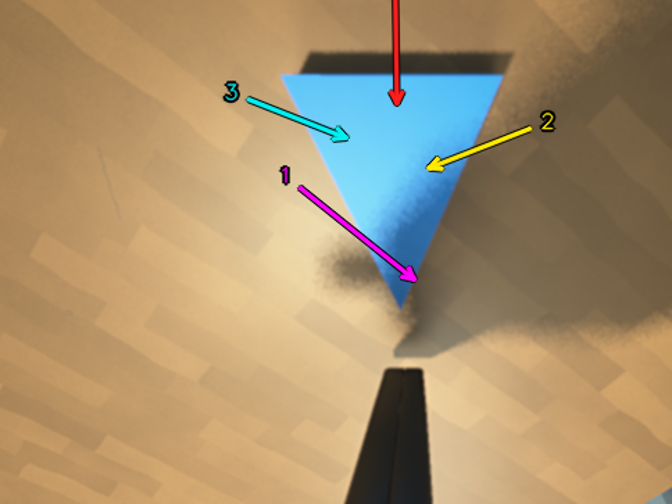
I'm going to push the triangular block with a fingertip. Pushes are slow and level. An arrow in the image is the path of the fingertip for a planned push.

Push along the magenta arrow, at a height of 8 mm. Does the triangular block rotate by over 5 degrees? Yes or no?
Yes
